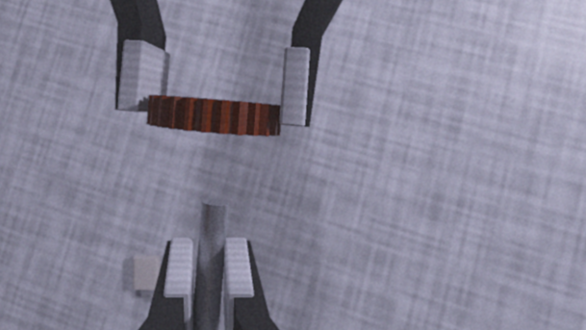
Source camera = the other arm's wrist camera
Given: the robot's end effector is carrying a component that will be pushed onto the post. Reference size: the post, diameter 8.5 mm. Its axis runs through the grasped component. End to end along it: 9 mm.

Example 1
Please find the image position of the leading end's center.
(213, 128)
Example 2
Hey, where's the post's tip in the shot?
(215, 202)
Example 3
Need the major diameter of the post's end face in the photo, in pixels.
27
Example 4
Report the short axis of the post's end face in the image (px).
7
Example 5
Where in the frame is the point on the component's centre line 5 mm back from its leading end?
(214, 113)
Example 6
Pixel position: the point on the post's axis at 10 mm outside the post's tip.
(217, 169)
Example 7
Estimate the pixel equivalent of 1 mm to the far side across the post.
0.8
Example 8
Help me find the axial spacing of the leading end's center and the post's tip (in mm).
22.5
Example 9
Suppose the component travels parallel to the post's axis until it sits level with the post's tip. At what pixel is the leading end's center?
(207, 200)
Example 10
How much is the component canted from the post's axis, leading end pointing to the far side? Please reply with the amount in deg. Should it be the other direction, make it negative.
0
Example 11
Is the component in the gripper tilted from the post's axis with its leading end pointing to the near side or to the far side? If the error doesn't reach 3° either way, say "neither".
neither
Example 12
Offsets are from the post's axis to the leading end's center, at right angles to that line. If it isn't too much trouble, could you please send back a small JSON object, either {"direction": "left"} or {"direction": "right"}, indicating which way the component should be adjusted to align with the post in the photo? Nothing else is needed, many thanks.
{"direction": "right"}
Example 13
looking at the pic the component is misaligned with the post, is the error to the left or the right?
to the left
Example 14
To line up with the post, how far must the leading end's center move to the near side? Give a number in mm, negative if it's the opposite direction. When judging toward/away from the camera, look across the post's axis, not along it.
1.1
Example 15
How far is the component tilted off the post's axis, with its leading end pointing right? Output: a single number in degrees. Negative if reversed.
0
